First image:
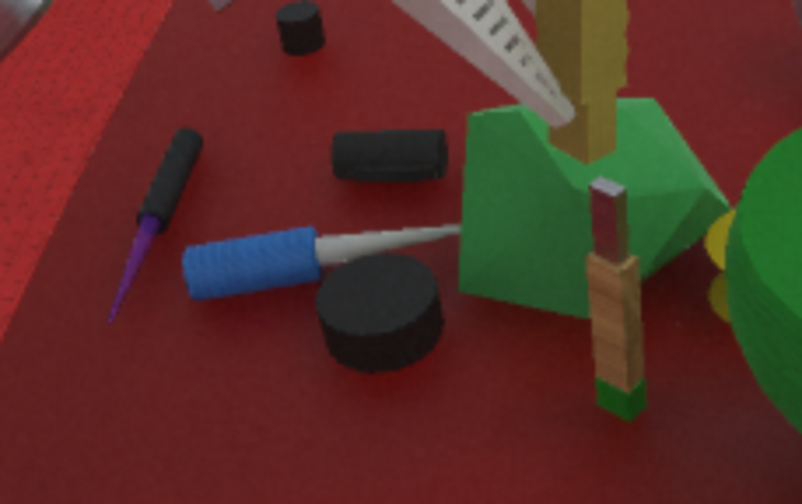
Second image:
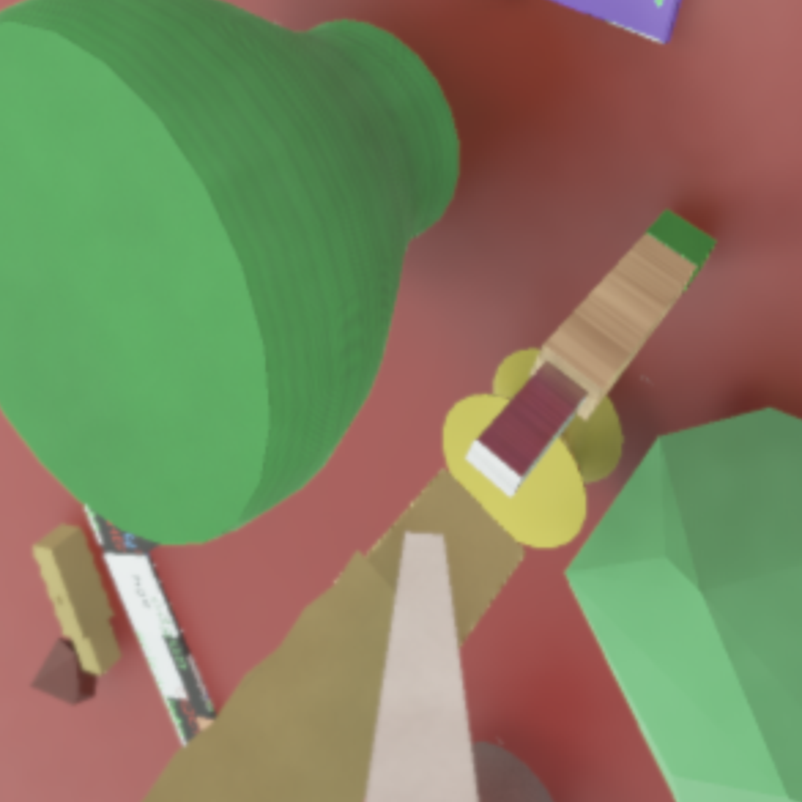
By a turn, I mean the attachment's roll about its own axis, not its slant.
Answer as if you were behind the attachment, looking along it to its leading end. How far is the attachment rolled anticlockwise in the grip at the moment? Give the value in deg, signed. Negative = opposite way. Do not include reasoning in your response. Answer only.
-24
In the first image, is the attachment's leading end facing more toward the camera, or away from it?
away
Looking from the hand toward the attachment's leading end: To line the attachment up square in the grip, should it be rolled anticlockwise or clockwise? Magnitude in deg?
24° anticlockwise
